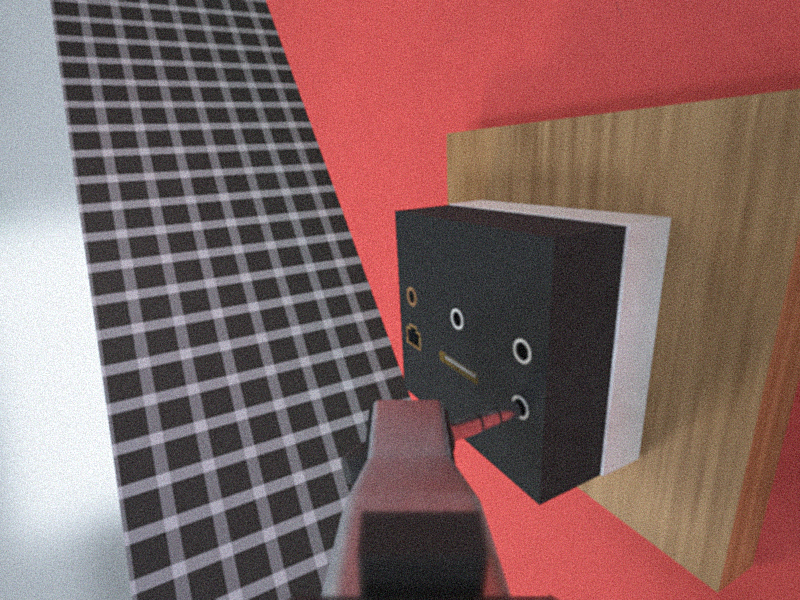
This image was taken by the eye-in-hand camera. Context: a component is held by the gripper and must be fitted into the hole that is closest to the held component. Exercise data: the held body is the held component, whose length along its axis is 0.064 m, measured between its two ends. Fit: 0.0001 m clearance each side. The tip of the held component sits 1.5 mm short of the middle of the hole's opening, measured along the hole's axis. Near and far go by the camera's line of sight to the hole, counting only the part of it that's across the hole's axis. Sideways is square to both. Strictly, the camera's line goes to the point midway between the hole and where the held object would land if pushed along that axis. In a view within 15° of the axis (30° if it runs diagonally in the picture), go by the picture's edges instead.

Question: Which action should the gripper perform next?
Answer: It's lined up and straight, so push it straight in.
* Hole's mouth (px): (520, 407)
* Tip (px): (516, 408)
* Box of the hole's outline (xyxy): [513, 398, 526, 416]
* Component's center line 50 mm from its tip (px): (389, 454)
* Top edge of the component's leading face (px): (514, 402)
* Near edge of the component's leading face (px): (520, 407)
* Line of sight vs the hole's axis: 54.5 degrees
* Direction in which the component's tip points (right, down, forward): [0.89, -0.19, 0.43]
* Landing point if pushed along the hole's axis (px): (519, 407)
